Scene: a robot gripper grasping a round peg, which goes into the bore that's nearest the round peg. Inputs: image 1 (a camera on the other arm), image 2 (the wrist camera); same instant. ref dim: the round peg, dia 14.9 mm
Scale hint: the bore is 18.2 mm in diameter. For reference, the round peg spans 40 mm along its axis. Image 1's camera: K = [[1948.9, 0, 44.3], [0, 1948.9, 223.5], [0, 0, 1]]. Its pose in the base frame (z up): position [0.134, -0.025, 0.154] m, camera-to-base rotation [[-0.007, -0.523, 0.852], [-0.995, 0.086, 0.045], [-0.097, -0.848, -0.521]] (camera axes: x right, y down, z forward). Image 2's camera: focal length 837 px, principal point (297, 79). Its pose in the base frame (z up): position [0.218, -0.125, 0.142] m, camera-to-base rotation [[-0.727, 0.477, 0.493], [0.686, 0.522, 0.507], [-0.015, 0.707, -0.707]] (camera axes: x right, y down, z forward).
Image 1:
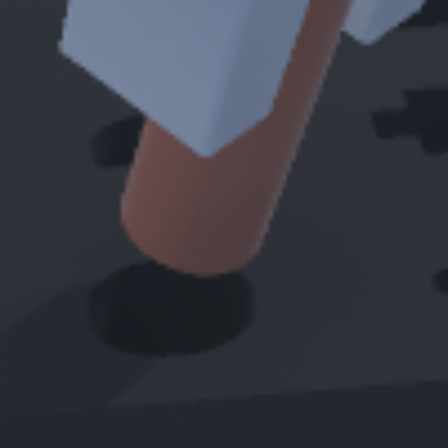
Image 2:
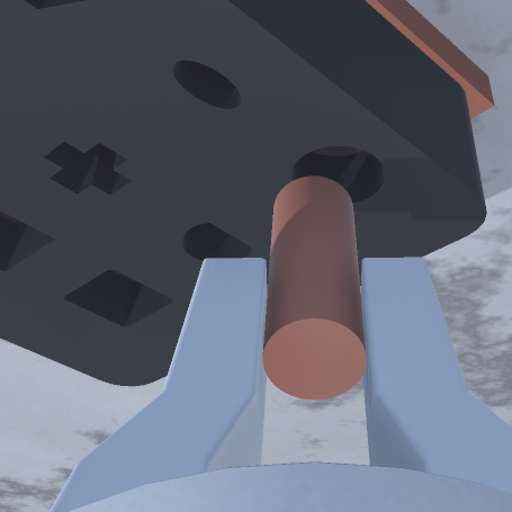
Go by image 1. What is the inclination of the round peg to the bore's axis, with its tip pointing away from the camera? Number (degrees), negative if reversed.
15
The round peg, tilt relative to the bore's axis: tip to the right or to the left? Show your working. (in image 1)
Tip at (191, 220)
10 mm back along its center line: (215, 151)
If it were straight, that would be at (185, 135)
The difference has a component of 27.6 px to the right
At about 10.08 px/mm, that's 27.6 / 10.08 = 2.7 mm
Its back end leans asin(2.7 / 10) = 16° that way, so its tip points to the left
So: Left
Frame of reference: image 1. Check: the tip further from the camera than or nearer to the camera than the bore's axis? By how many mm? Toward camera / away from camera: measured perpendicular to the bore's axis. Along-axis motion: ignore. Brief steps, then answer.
Image 1: tip at (191, 220), bore at (170, 305)
Image 2: tip at (313, 210), bore at (338, 176)
Let g be the gap along the axis, d the offset away from image 1's camera, and s the offset to the right in image 1
s ≈ 2.8 mm
In image 1 it looks 8.5 mm out along the axis: 0.83 g + 0.56 d = 8.5
In image 2 it looks -4.7 mm across the axis (right is positive): -0.78 d - 0.63 s = -4.7
Solving: g = 7.7 mm, d = 3.8 mm
So: 3.8 mm further
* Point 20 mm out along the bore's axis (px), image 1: (157, 136)
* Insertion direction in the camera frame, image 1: [0.10, 0.85, 0.52]
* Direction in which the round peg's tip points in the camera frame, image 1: [-0.18, 0.68, 0.71]
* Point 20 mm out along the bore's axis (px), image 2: (340, 266)
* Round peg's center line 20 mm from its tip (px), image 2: (313, 276)
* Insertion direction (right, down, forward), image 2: [0.02, -0.71, 0.71]
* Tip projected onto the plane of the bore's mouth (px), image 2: (313, 177)
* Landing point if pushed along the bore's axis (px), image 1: (195, 283)
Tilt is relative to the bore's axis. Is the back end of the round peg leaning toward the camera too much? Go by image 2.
Yes
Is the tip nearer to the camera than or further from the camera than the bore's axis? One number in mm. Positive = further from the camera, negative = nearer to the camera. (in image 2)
0.3
